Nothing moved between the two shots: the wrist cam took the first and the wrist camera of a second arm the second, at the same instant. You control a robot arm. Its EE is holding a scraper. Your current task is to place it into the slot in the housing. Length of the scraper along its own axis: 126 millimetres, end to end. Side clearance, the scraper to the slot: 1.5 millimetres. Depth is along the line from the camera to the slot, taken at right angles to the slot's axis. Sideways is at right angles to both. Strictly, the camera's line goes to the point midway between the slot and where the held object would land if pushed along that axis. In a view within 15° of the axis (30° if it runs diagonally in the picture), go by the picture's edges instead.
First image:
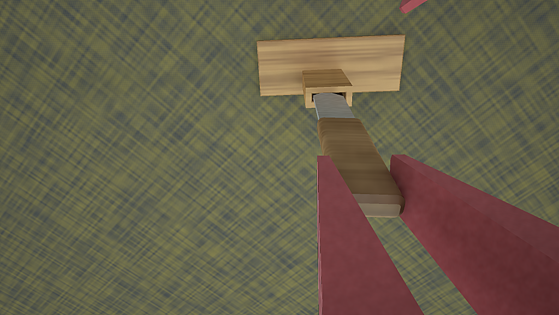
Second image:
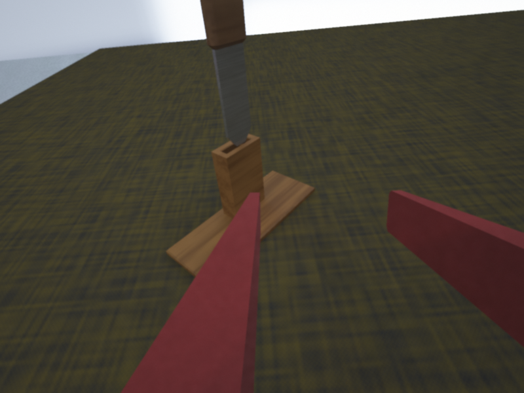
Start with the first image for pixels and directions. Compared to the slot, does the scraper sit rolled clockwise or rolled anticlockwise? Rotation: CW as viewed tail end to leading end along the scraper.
Clockwise

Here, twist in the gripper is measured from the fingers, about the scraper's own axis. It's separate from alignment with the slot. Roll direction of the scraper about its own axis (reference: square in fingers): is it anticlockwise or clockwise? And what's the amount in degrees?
Clockwise, 3 degrees

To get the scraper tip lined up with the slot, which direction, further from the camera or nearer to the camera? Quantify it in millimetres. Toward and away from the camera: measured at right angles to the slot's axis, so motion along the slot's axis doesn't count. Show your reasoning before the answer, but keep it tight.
The first image: leading end at (326, 93), slot at (328, 97)
The second image: leading end at (240, 143), slot at (236, 144)
Let g be the gap along the axis, d the offset away from the first image's camera, and s the offset to the right in the first image
s ≈ -0.4 mm
In the first image it looks -2.4 mm out along the axis: 0.3 g + 0.95 d = -2.4
In the second image it looks 0.1 mm out along the axis: 0.88 g + 0.21 d - 0.42 s = 0.1
Solving: g = 0.6 mm, d = -2.7 mm
Final answer: Further, 2.7 mm
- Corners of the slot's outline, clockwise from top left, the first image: (312, 93), (346, 92), (345, 100), (312, 101)
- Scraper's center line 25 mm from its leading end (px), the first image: (331, 106)
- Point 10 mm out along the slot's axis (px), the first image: (330, 101)
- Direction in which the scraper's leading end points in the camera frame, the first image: [0.02, -0.44, 0.90]
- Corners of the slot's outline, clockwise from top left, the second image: (220, 150), (244, 136), (250, 138), (226, 153)
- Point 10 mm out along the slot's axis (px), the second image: (234, 129)
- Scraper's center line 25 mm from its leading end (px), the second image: (235, 103)
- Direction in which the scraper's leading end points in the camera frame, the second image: [0.07, 0.78, 0.63]
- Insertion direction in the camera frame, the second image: [0.07, 0.78, 0.63]
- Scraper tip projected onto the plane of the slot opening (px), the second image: (240, 144)
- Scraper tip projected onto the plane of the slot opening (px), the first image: (326, 93)

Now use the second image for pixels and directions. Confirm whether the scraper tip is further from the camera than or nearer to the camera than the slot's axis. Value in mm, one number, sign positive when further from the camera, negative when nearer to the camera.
-0.9
